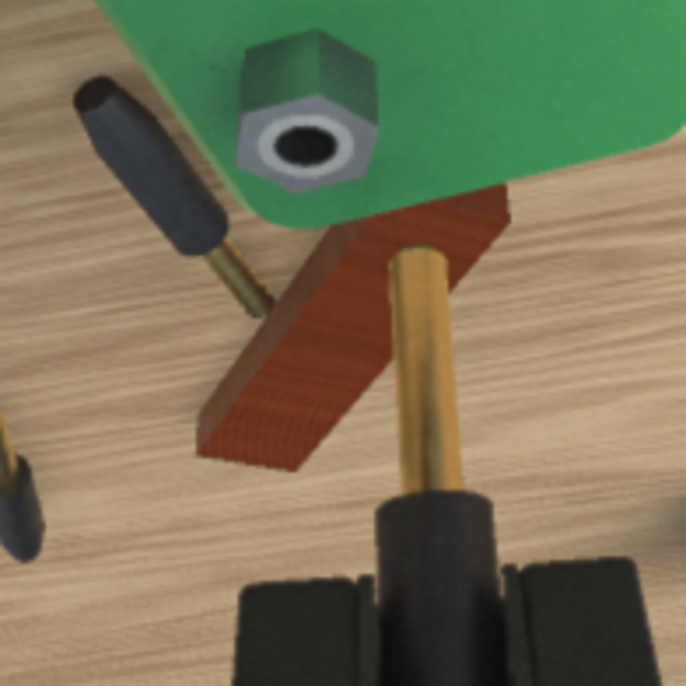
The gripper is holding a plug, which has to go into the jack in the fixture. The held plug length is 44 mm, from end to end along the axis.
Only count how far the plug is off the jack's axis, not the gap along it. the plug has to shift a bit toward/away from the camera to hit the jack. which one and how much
toward, 5 mm
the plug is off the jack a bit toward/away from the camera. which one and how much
away, 5 mm
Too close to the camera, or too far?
Too far.
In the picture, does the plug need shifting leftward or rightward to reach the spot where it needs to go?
It needs shifting leftward.
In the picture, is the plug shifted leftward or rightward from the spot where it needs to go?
It's shifted rightward.
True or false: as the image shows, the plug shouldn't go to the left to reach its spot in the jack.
False
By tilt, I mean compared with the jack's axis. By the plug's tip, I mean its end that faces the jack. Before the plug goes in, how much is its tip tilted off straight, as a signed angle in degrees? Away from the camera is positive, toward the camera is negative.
-7°
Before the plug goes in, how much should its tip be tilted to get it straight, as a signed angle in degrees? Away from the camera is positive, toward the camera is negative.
+7°
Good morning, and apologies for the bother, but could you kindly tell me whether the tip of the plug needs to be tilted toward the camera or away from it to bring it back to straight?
Away
